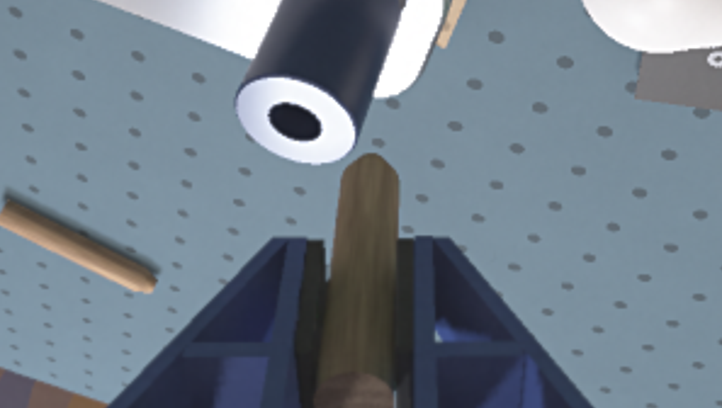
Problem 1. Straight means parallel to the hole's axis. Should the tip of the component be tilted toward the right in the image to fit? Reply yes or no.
yes
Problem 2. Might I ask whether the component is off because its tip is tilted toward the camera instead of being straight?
No
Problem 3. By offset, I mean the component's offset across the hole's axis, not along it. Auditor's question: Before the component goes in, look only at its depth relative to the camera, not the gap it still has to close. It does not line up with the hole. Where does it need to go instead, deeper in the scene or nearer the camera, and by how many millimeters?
Deeper in the scene, 7.7 mm
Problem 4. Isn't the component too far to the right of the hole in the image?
Yes
